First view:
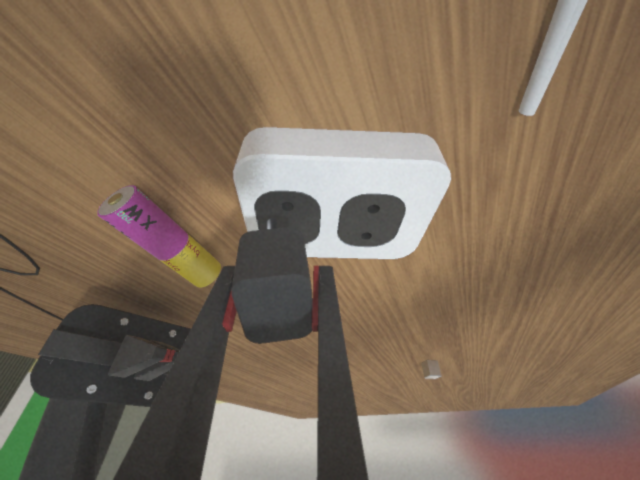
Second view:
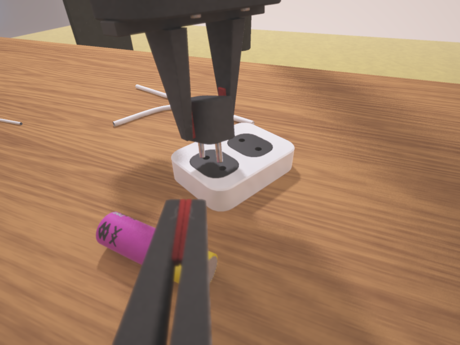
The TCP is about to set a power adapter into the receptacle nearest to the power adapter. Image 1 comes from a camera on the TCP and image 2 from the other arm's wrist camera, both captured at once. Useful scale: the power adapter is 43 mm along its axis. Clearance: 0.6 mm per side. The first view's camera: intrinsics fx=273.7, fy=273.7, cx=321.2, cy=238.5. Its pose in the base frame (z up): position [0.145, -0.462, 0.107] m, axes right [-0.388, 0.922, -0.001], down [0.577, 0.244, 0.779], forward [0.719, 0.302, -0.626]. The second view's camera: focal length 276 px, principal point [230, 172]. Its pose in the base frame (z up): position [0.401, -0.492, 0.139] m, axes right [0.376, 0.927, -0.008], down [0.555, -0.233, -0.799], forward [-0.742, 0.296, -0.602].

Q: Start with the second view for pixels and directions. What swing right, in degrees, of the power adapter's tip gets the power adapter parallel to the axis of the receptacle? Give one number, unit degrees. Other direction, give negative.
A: -3
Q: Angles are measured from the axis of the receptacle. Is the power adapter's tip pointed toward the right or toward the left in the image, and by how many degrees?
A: Toward the right, 3°
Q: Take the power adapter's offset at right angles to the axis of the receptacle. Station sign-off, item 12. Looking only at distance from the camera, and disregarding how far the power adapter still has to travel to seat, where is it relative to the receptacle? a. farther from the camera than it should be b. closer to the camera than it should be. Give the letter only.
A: b
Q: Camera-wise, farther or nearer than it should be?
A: Nearer
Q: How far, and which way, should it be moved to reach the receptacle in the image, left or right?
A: 2 mm right
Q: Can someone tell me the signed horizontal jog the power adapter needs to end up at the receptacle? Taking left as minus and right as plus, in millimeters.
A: +2 mm
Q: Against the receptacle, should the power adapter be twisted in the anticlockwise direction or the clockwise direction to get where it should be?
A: clockwise
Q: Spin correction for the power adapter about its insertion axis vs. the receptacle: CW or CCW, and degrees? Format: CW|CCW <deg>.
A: CW 2
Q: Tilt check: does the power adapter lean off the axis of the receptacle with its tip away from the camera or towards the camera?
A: Towards
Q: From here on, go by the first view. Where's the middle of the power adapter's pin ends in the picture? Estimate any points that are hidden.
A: [275, 238]
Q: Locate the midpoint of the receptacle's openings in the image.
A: [288, 221]
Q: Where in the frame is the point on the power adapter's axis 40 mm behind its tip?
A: [276, 307]
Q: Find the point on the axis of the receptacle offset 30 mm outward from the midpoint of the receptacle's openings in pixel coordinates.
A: [282, 276]
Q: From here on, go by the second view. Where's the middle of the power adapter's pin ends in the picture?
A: [210, 159]
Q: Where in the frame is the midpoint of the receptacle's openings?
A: [214, 162]
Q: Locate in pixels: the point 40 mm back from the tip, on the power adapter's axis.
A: [204, 102]
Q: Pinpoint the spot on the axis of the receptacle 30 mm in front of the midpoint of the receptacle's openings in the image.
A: [212, 126]
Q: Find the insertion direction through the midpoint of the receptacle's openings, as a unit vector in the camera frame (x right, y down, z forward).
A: [0.01, 0.80, 0.60]
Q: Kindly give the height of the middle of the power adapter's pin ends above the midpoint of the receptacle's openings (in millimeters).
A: 8 mm
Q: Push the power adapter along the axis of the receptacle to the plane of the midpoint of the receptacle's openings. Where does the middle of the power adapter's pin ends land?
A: [211, 168]
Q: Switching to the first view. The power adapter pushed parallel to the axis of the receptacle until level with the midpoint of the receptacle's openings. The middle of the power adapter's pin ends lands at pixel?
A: [276, 226]
